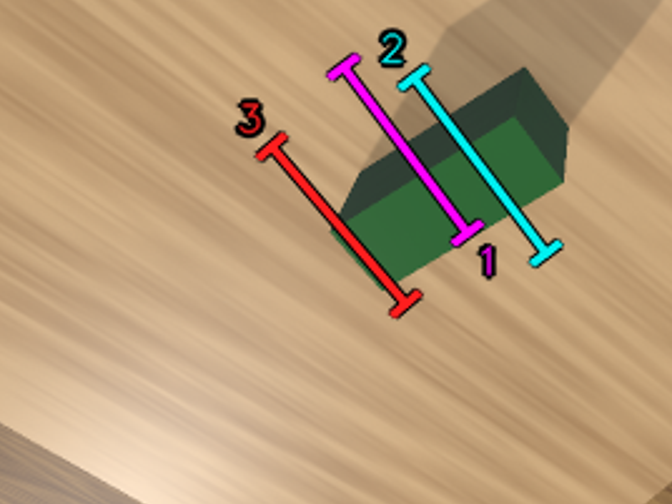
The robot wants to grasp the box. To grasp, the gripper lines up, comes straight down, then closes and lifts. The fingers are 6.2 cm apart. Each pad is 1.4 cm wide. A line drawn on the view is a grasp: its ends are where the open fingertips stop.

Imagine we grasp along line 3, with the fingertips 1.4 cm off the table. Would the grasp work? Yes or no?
No
